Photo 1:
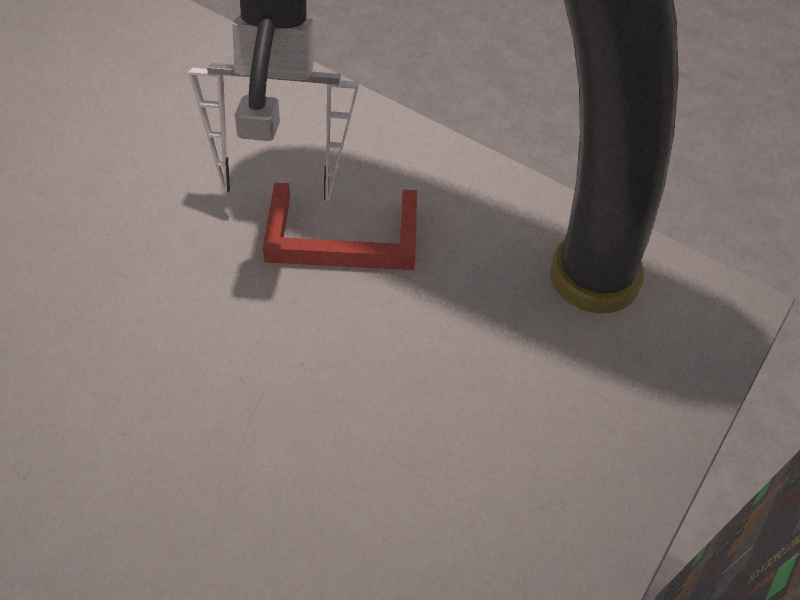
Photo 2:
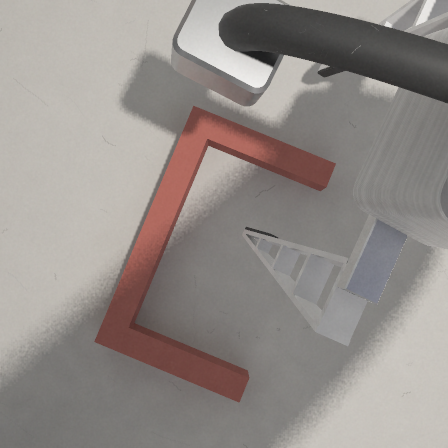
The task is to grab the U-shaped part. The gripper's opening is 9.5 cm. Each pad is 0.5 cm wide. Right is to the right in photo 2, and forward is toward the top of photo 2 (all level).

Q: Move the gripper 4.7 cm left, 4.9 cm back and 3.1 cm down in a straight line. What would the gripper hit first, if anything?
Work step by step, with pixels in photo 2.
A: Path of the gripper's tip: (285, 151) to (202, 240)
Height above the table: 3.4 cm to 0.3 cm
After 4.8 cm, a finger hits the U-shaped part at (273, 138).
Answer: The U-shaped part
